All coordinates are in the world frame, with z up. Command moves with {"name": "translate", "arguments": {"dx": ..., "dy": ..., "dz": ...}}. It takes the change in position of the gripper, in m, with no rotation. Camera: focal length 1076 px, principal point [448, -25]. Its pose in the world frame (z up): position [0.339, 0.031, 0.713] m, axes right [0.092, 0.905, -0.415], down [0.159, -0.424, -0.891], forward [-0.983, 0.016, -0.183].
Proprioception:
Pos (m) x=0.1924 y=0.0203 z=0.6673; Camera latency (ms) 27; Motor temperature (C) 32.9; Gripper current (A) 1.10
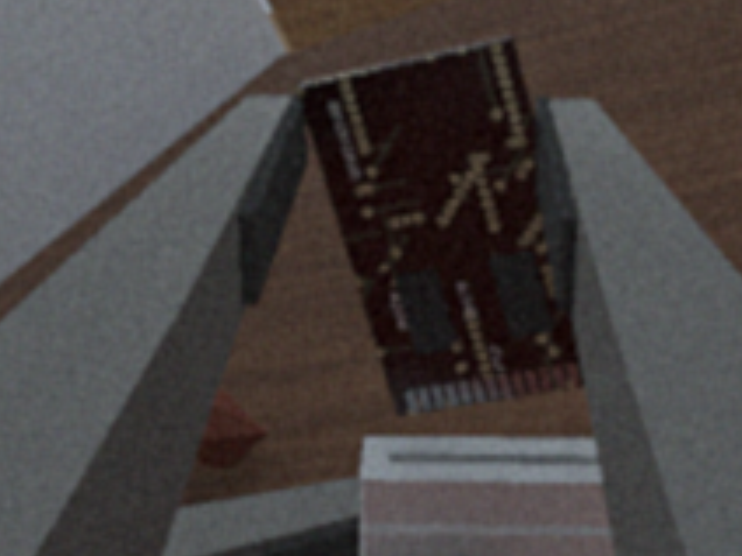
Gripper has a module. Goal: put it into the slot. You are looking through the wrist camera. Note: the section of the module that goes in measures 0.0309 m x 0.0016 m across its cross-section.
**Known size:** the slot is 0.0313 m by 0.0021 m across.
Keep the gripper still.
{"name": "translate", "arguments": {"dx": 0.0000, "dy": 0.0000, "dz": 0.0000}}
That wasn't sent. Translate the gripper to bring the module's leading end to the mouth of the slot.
{"name": "translate", "arguments": {"dx": 0.0053, "dy": -0.0032, "dz": -0.0053}}
